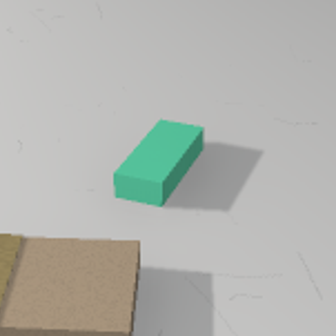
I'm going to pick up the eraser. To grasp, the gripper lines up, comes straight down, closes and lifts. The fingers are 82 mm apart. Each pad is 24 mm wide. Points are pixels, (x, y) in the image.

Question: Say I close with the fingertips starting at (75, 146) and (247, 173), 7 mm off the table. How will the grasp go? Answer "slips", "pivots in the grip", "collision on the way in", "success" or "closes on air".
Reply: success
